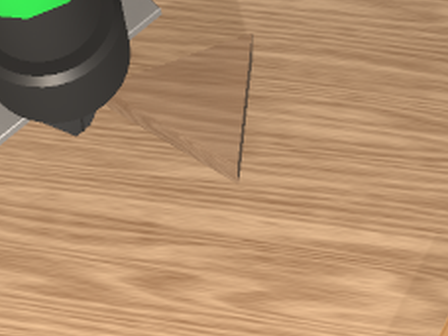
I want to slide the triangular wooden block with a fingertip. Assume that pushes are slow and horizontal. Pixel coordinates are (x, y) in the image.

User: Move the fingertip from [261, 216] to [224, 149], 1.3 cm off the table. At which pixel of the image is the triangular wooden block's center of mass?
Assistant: [198, 104]

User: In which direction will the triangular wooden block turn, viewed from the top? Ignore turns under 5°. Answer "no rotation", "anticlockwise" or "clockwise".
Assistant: no rotation
